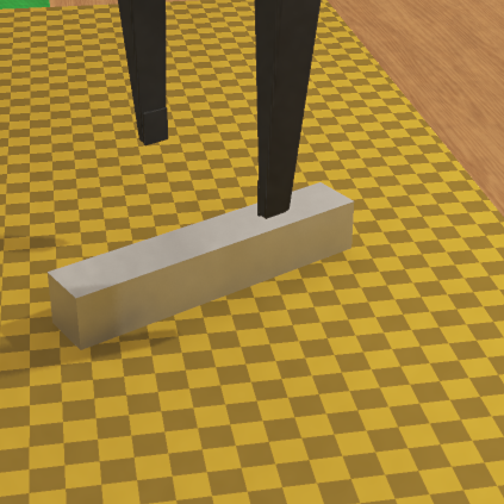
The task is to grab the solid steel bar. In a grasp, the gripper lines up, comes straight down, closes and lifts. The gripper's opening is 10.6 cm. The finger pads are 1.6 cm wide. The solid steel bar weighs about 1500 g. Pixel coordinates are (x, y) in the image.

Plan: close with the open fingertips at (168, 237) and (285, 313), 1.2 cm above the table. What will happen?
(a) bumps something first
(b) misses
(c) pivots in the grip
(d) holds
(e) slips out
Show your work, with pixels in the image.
Way in: clear.
The fingers overlap it by 2.0 cm from their tips.
Width at the pads: 3.1 cm
Once gripped, the pads press on it head-on.
Weight: about 1500 g
Center of mass: (210, 259), 0.1 cm horizontally from the middle of where it's gripped
The pads can hold that.
Answer: d
